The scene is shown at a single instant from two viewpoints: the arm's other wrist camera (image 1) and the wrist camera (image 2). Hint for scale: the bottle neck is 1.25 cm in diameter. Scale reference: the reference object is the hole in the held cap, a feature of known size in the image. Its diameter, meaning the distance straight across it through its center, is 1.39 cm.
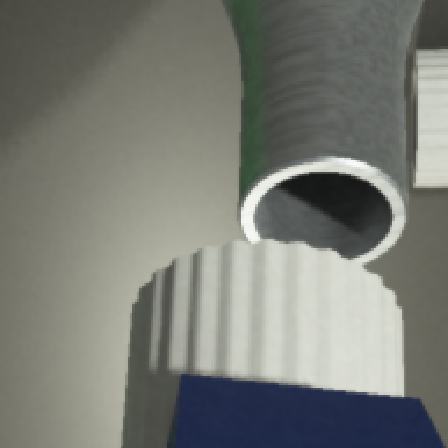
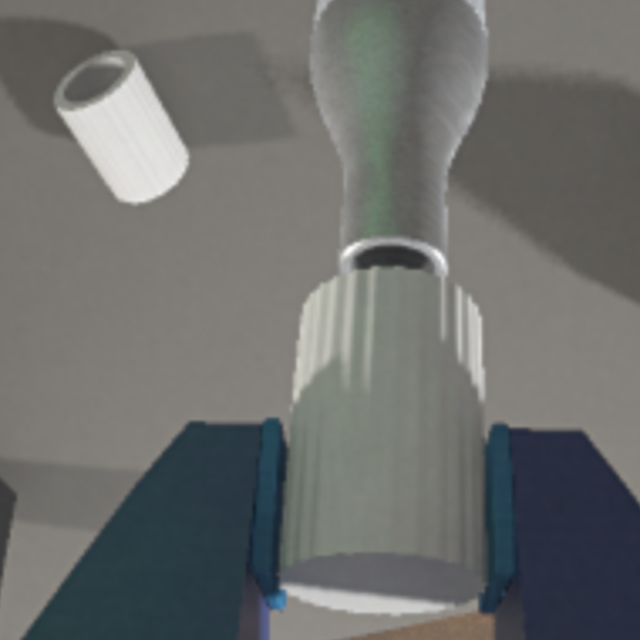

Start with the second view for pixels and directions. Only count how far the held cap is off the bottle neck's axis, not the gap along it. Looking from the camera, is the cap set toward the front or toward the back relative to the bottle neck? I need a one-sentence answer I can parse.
It is set toward the front.
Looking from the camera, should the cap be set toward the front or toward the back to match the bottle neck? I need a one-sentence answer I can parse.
It should be set toward the back.
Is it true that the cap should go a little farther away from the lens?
Yes
